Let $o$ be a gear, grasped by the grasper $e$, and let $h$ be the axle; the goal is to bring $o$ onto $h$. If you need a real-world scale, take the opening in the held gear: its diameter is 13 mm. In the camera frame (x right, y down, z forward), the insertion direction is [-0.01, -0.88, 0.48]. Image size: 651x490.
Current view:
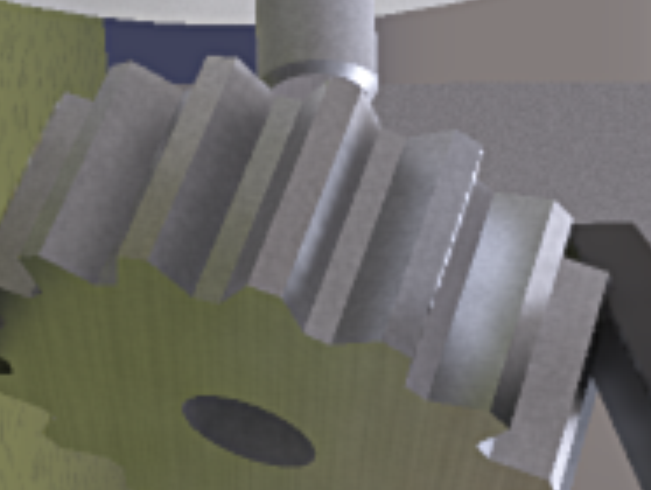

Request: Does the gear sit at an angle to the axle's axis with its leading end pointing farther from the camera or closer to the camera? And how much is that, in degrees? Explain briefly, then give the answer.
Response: If it were straight, the gear would be seen about 67° from end-on
It's seen about 62° from end-on
Its back end leans 67 - 62 = 5° closer to the camera, so its leading end points farther from the camera
Answer: farther, 5°

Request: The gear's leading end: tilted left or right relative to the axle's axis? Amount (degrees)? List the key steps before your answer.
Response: Leading end at [320, 243]
20 mm back along its center line: [251, 424]
If it were straight, that would be at [326, 443]
The difference has a component of 73.9 px left
At about 10.86 px/mm, that's 73.9 / 10.86 = 6.8 mm
Its back end leans asin(6.8 / 20) = 20° that way, so its leading end points right
Answer: right, 20°
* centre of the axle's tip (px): [317, 98]
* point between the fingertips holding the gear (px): [284, 272]
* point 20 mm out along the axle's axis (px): [322, 280]
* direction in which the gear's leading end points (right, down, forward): [0.34, -0.78, 0.52]
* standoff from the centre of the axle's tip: 16.6 mm
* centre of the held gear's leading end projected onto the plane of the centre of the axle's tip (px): [316, 93]
